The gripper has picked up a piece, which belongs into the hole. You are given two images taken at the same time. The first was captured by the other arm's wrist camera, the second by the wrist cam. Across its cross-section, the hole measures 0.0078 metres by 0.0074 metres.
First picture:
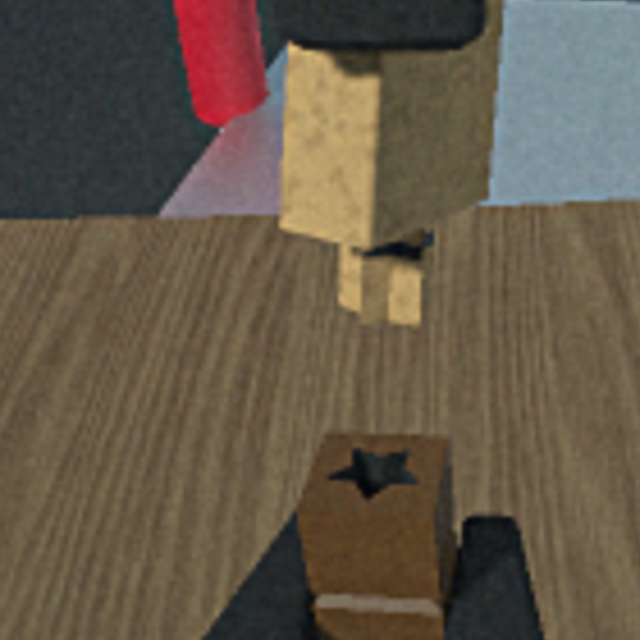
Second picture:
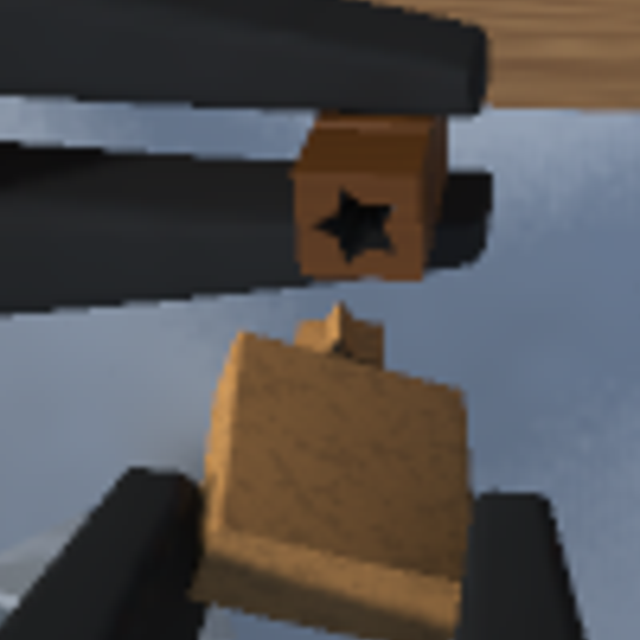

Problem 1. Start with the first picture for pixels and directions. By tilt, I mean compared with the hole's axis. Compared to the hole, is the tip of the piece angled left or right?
Left.
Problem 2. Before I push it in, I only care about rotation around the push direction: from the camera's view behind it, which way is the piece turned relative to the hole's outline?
Clockwise
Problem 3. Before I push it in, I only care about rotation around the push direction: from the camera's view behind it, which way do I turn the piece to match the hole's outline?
Counterclockwise
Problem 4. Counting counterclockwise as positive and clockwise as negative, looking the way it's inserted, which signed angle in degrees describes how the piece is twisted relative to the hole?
-21°
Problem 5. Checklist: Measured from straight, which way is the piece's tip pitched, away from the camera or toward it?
The tip is pitched 6° toward the camera.
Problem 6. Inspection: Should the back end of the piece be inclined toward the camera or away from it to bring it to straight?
The back end should be inclined 6° toward the camera.
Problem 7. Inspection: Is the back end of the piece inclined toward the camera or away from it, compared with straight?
The back end is inclined 6° away from the camera.
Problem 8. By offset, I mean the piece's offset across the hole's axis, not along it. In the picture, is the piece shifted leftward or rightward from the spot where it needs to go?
It's shifted rightward.
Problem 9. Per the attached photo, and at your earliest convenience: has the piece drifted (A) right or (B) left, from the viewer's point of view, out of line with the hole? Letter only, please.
A
